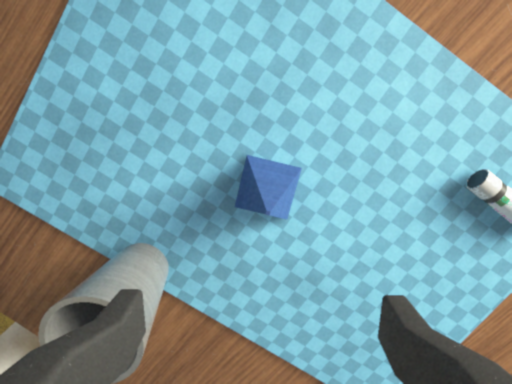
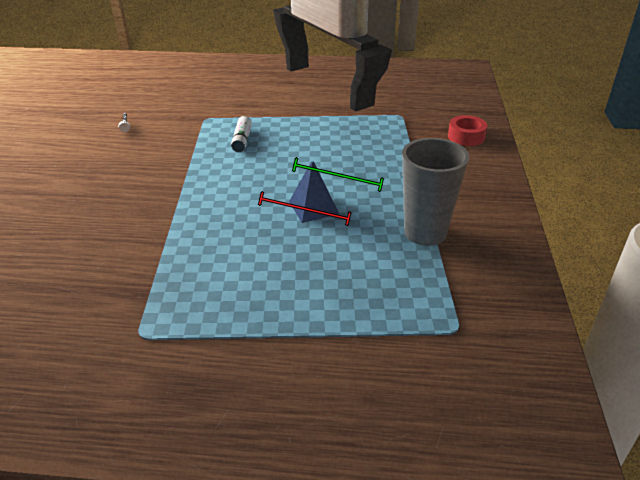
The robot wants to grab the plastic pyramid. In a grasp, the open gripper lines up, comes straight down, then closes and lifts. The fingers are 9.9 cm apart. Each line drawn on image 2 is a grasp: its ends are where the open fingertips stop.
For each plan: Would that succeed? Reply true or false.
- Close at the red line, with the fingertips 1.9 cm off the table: false
